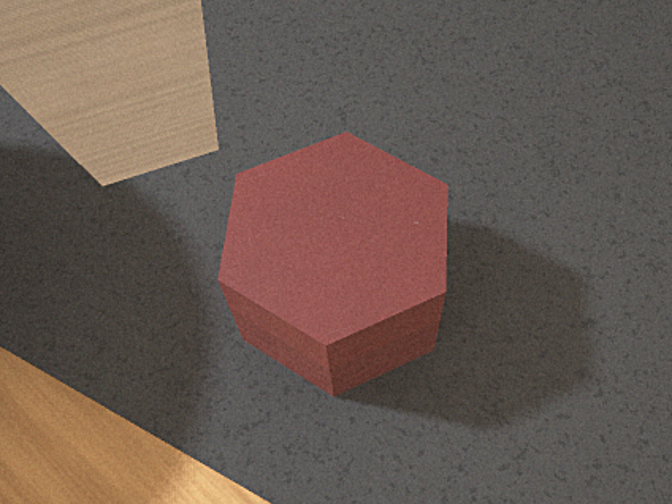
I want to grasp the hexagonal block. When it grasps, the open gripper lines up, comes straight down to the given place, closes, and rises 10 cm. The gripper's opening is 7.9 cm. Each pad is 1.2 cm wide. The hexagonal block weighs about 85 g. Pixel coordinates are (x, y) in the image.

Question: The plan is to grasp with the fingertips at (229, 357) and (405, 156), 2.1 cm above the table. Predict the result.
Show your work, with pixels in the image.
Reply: Way in: clear.
The fingers overlap it by 1.4 cm from their tips.
Width at the pads: 5.5 cm
Once gripped, the pads press on it head-on.
Weight: about 85 g
Center of mass: (339, 266), 0.5 cm horizontally from the middle of where it's gripped
The pads can hold that.
Answer: It's held firmly, and lifts cleanly.
